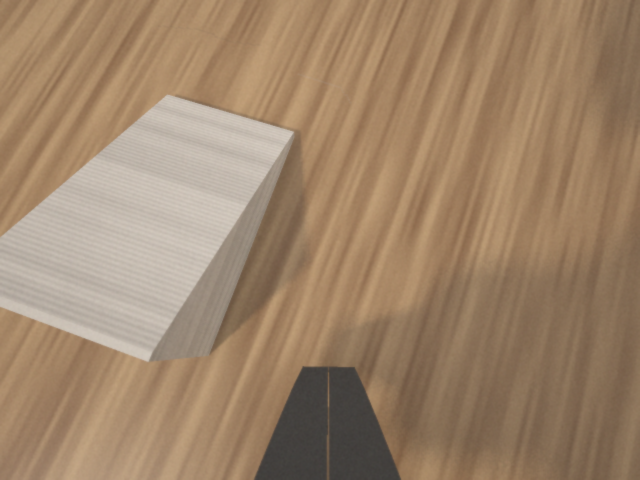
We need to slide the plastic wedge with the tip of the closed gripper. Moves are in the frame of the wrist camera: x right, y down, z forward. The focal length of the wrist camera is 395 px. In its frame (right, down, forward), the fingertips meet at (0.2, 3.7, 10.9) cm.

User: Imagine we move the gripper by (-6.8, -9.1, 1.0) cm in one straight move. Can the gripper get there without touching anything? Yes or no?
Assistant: No
